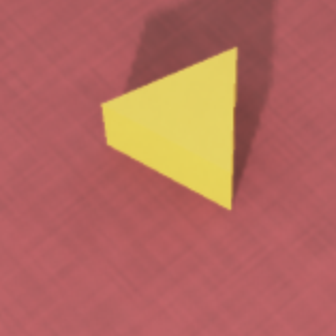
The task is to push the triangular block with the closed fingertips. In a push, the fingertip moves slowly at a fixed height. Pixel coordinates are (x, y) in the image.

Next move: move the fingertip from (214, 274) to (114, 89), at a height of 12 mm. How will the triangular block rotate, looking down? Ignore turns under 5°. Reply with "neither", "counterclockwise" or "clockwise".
clockwise
